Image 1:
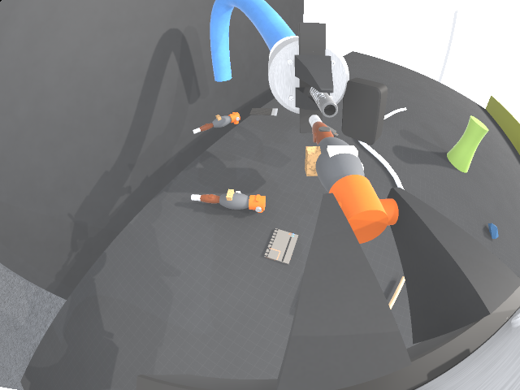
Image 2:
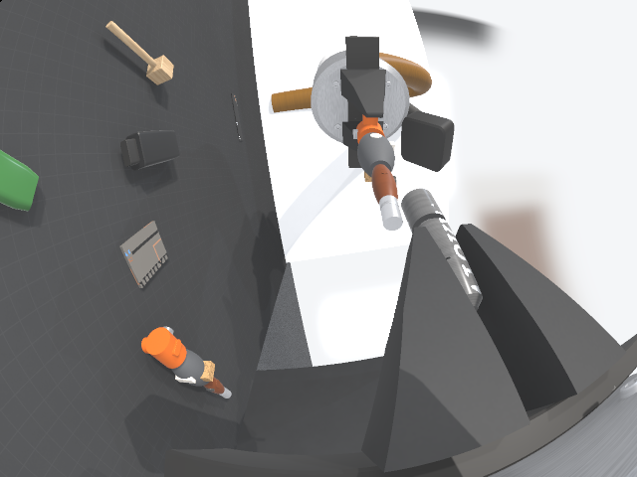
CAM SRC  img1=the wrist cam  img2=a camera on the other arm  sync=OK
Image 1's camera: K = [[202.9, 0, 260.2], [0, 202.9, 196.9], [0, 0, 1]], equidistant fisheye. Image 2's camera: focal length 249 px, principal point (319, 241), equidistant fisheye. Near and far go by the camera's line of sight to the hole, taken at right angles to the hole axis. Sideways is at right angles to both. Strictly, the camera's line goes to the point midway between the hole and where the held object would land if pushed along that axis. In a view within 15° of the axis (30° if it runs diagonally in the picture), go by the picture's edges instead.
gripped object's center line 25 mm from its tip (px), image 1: (324, 137)
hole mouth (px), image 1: (330, 110)
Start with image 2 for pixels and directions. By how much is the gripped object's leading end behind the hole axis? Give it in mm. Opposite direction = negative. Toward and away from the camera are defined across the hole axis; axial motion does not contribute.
+5.5
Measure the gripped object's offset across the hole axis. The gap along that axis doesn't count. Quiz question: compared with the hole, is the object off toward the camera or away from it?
Away from it
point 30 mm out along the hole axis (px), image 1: (346, 135)
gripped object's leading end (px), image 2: (393, 223)
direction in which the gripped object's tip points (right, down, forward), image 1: [0.03, -0.67, 0.74]
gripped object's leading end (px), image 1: (314, 119)
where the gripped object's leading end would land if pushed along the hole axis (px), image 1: (314, 119)
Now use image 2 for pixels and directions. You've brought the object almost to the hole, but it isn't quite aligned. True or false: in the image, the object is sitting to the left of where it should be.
True
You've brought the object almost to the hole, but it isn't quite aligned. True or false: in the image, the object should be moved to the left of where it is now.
False
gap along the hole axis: 0.4 mm
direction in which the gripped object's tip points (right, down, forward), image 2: [-0.06, 0.73, -0.68]
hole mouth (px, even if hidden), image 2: (416, 201)
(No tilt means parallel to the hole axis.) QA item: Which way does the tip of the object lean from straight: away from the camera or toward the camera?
The tip leans 3° toward the camera.
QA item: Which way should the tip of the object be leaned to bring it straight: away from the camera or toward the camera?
The tip should be leaned 3° away from the camera.
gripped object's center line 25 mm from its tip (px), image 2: (383, 182)
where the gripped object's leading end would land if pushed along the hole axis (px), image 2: (393, 224)
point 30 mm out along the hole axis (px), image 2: (391, 155)
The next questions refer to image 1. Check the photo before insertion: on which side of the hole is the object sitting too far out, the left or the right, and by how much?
The left, 11.2 mm
